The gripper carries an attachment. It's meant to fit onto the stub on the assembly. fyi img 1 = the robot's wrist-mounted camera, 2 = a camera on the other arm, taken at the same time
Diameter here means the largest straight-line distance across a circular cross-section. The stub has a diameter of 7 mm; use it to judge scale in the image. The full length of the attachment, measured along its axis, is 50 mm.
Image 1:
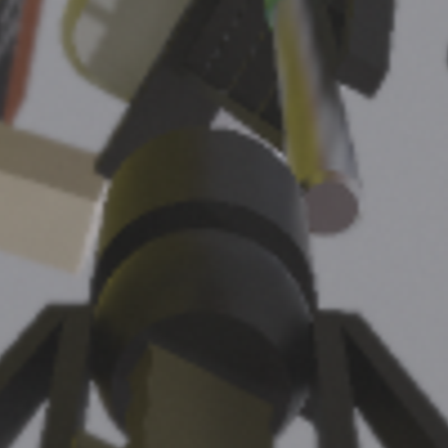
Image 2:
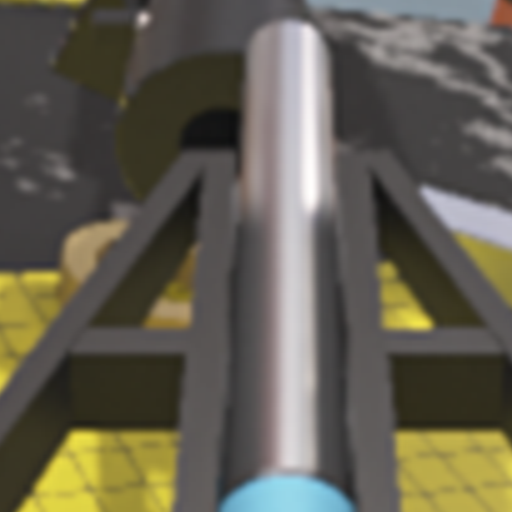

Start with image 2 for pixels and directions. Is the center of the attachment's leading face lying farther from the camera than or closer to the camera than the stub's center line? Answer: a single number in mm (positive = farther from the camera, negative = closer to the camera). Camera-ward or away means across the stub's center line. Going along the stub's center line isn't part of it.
10.4

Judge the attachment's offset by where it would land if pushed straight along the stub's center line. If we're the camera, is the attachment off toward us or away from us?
away from us
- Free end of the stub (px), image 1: (329, 208)
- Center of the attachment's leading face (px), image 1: (204, 219)
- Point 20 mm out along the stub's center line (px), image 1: (347, 319)
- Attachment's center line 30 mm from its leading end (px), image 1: (200, 408)
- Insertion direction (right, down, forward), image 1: [0.03, -0.25, 0.97]
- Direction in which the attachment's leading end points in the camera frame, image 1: [0.03, -0.25, 0.97]
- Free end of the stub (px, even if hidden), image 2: (287, 54)
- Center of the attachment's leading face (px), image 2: (221, 144)
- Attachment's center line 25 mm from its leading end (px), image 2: (230, 23)
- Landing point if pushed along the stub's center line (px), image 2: (220, 158)
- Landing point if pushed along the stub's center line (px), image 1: (204, 207)
